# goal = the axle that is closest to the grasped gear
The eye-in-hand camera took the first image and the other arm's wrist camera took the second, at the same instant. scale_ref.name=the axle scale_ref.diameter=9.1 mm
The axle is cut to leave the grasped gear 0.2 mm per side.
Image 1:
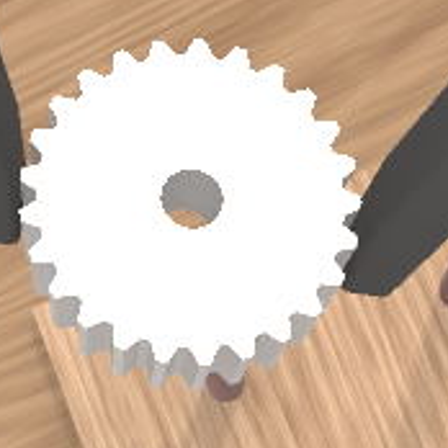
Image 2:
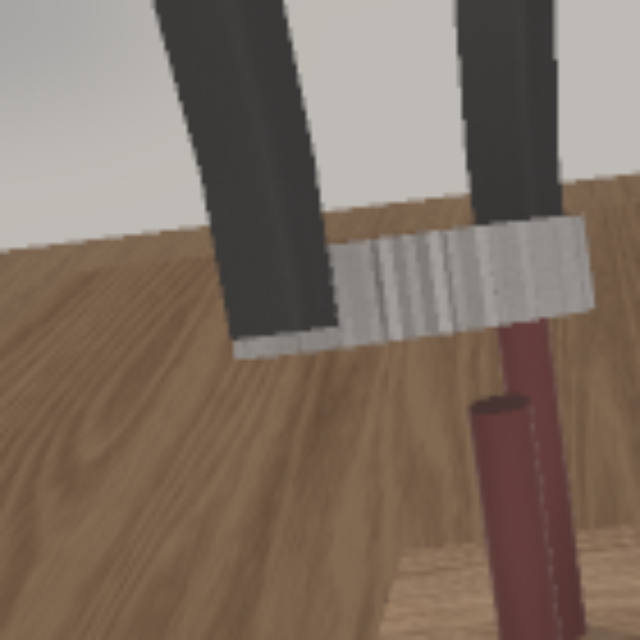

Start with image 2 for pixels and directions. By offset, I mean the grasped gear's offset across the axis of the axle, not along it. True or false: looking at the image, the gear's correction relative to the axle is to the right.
True

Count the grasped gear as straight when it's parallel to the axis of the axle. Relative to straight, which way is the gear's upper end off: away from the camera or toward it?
Its upper end is off away from the camera.

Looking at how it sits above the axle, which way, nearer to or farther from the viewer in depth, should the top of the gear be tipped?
Toward the viewer

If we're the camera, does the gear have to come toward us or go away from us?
toward us
